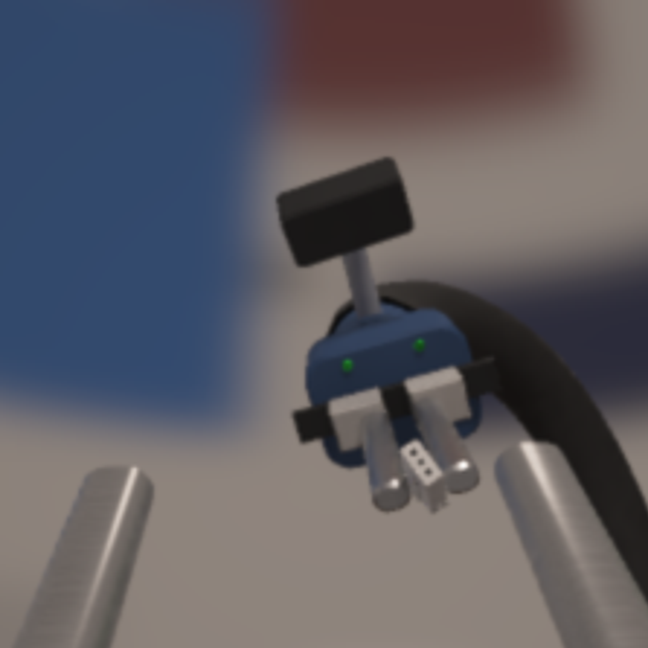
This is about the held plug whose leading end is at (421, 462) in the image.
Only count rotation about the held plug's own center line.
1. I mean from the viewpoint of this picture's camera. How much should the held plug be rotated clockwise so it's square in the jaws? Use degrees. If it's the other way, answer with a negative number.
19
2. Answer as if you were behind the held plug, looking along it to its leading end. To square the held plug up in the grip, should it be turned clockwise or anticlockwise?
Anticlockwise
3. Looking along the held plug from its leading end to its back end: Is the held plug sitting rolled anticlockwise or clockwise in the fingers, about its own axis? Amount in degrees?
19 degrees anticlockwise
